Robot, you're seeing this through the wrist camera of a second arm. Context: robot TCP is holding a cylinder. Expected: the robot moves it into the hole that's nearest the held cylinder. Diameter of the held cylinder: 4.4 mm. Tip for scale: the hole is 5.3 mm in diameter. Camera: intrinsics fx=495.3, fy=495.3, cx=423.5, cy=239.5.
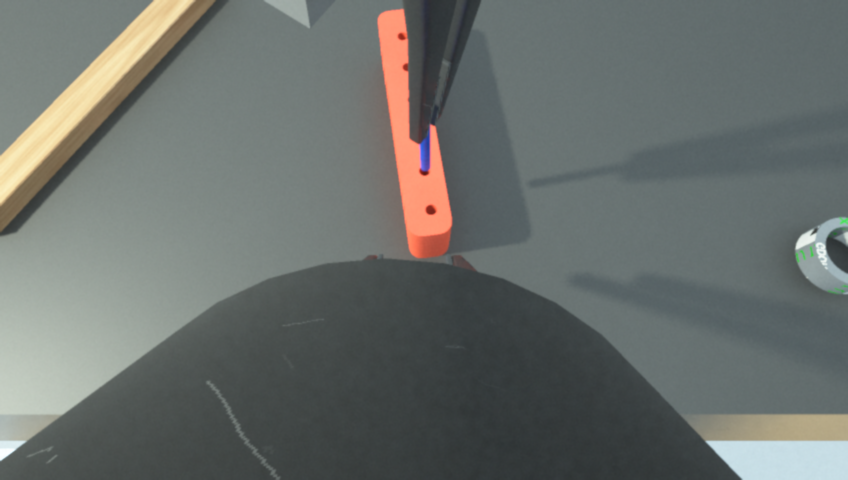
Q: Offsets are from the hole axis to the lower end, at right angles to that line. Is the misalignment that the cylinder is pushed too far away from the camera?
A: No

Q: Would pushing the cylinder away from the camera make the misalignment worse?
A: No
